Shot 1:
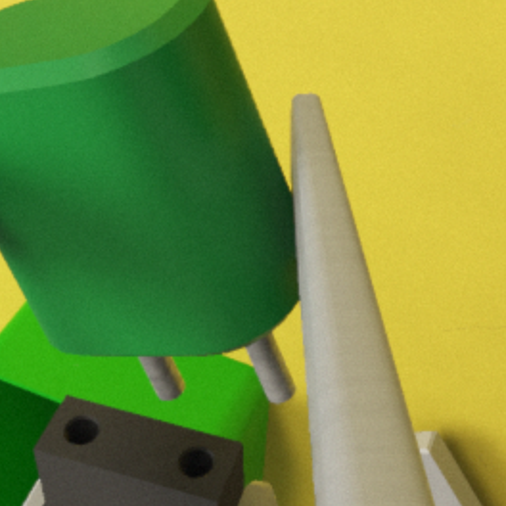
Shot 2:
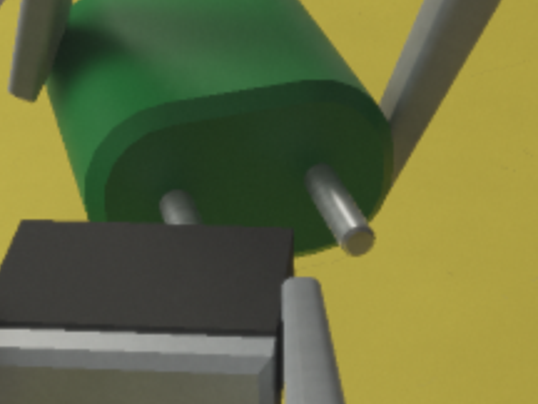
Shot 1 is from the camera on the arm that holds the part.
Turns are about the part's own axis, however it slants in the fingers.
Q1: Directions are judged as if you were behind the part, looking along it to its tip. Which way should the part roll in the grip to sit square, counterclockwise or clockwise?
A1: counterclockwise
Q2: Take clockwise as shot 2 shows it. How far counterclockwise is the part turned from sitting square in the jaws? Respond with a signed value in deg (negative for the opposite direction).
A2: 24
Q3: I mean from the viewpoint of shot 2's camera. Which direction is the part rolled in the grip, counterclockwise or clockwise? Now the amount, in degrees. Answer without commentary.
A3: counterclockwise, 24°
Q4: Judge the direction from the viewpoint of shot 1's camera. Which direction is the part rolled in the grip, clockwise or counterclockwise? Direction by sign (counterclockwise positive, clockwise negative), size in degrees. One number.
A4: -24
